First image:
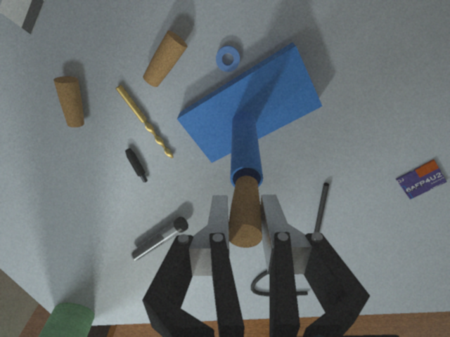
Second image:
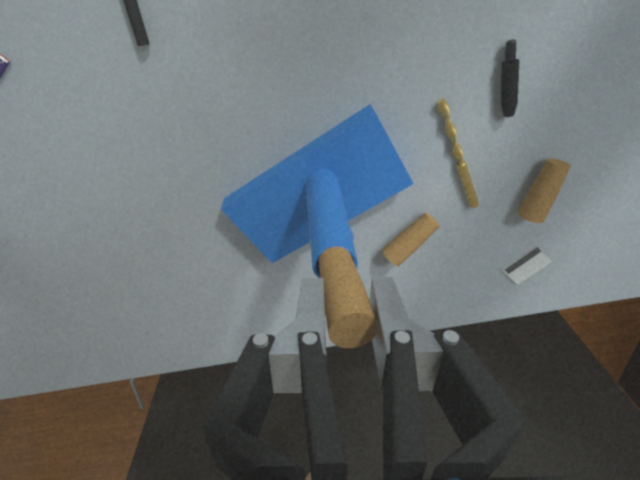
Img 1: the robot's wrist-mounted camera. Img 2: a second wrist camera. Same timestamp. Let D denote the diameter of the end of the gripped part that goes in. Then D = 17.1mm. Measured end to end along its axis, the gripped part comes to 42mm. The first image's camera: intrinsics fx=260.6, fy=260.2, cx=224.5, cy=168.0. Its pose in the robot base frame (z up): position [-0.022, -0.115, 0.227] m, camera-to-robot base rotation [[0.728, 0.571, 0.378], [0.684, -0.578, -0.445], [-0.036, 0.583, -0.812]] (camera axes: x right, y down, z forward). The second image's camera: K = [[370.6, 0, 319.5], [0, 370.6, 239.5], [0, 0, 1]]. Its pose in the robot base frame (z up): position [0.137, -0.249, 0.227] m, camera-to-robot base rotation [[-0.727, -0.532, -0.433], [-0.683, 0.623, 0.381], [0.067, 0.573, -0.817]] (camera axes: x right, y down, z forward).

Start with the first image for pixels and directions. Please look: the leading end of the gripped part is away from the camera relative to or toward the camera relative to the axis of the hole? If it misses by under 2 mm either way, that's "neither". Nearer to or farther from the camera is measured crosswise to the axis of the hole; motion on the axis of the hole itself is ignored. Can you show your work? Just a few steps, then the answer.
The first image: tip at (246, 184), hole at (246, 179)
The second image: tip at (334, 259), hole at (335, 265)
Let g be the gap along the axis, d the offset away from the first image's camera, and s the offset to the right in the first image
s ≈ -0.2 mm
In the first image it looks 3.5 mm out along the axis: 0.62 g + 0.79 d = 3.5
In the second image it looks -2.7 mm out along the axis: 0.64 g - 0.77 d - 0.04 s = -2.7
Solving: g = 0.6 mm, d = 4.0 mm
Final answer: away
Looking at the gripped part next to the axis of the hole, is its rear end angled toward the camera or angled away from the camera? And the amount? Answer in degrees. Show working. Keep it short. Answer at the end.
If it were straight, the gripped part would be seen about 39° from end-on
It's seen about 39° from end-on
Its rear end leans 39 - 39 = 0°
Final answer: 0°
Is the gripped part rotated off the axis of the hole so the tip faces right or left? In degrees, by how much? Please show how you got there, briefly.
Tip at (246, 184)
30 mm back along its center line: (245, 219)
If it were straight, that would be at (248, 219)
The difference has a component of 3.3 px left
At about 1.85 px/mm, that's 3.3 / 1.85 = 1.8 mm
Its rear end leans asin(1.8 / 30) = 3° that way, so its tip points right
Final answer: right, 3°
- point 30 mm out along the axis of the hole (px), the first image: (248, 213)
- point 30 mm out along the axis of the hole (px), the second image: (342, 314)
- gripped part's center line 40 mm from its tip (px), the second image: (352, 327)
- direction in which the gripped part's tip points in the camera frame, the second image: [-0.13, -0.57, 0.82]
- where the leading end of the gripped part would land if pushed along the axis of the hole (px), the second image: (334, 258)
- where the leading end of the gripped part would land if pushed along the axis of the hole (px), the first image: (246, 184)
